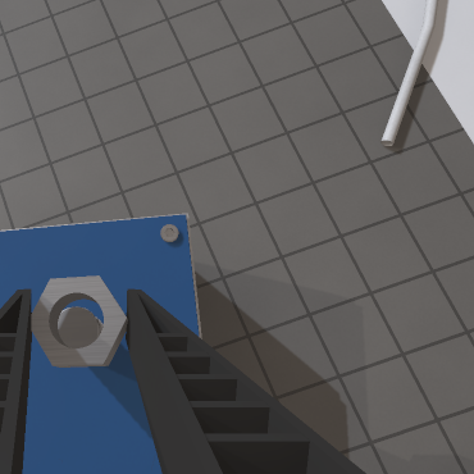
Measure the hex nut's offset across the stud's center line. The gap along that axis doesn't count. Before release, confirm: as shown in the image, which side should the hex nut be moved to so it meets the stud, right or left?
Left
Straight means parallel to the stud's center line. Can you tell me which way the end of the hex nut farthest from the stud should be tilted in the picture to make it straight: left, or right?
Right
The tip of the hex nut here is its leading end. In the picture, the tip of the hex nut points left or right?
right
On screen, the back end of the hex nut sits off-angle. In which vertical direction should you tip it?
Down
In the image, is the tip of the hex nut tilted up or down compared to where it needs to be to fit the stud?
down
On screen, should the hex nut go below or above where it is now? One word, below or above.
below
